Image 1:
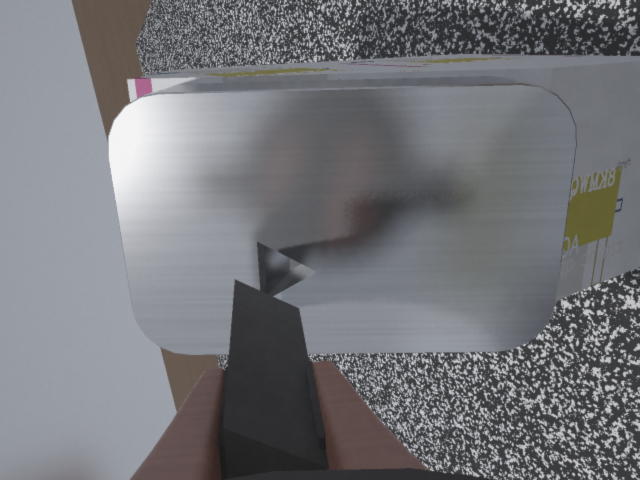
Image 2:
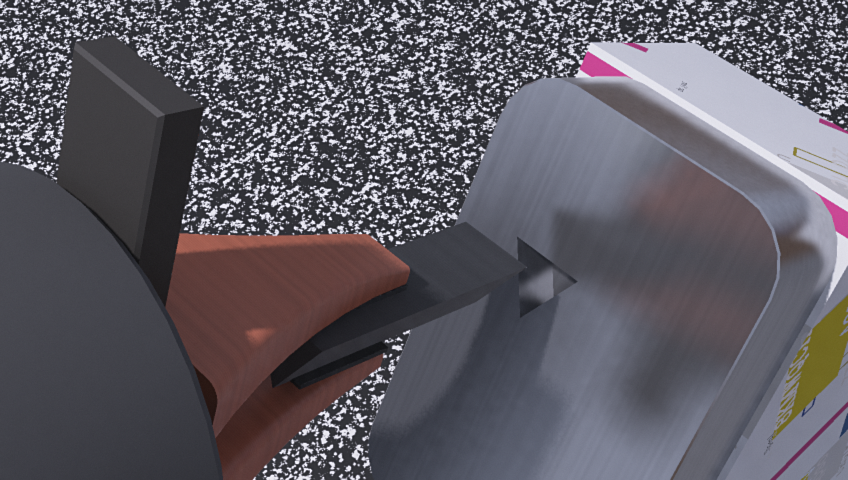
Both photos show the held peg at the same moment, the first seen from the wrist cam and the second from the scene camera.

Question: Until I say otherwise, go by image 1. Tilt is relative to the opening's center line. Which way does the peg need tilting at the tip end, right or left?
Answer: Right
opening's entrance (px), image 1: (278, 272)
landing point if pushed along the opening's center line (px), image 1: (264, 285)
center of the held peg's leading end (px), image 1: (257, 311)
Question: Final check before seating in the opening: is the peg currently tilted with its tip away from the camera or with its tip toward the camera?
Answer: It is tilted with its tip 4° away from the camera.
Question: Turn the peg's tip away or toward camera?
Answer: toward
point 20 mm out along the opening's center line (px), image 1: (268, 316)
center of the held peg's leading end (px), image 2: (489, 263)
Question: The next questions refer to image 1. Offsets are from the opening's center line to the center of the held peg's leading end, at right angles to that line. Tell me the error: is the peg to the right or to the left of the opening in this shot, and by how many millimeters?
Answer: To the left, 2.2 millimeters
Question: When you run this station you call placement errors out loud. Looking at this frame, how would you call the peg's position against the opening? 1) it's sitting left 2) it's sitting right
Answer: 1
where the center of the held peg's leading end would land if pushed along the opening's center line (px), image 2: (532, 254)
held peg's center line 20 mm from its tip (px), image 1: (259, 364)
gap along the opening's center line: 12.1 mm
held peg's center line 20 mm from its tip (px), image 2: (406, 296)
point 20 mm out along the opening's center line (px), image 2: (464, 295)
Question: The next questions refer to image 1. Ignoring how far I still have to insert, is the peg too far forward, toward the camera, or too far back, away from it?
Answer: It's too far back.
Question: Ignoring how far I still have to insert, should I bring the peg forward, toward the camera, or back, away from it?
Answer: I should bring it forward.
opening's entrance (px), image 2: (537, 278)
